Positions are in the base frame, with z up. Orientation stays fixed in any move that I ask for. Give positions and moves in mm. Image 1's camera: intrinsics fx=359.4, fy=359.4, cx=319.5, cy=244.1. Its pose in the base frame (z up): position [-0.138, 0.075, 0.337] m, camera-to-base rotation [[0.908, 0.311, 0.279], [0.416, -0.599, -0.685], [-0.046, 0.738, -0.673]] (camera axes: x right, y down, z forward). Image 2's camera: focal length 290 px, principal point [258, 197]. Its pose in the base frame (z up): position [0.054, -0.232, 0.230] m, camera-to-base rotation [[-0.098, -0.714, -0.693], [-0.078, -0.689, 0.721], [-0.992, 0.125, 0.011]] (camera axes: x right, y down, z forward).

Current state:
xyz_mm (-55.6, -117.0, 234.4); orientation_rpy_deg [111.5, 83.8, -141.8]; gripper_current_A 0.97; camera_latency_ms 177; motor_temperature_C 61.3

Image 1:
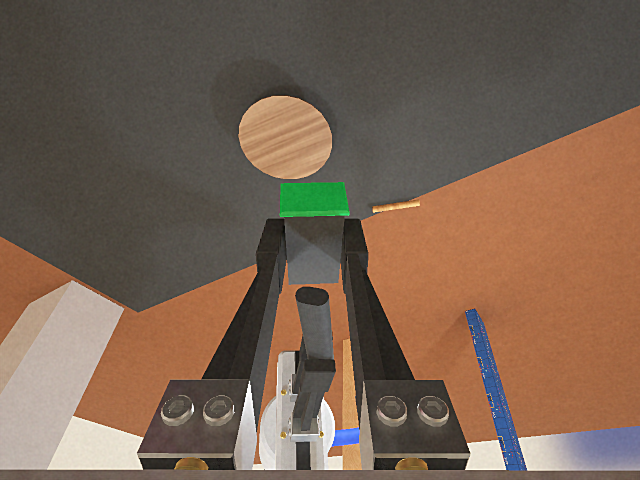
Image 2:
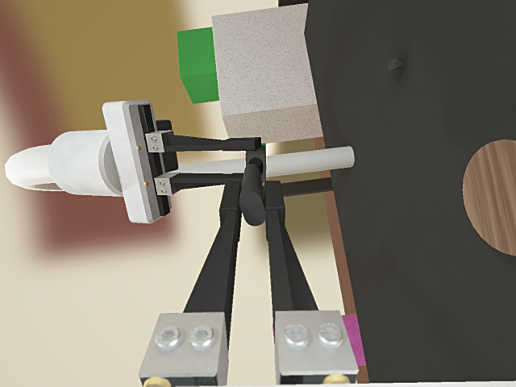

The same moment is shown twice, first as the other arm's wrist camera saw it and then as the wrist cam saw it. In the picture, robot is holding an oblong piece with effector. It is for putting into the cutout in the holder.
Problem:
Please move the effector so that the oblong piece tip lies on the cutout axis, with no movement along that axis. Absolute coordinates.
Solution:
(-55.4, -117.0, 232.2)
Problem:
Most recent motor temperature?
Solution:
61.3 C
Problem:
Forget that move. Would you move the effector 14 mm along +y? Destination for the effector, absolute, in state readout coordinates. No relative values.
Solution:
(-55.6, -103.0, 234.4)
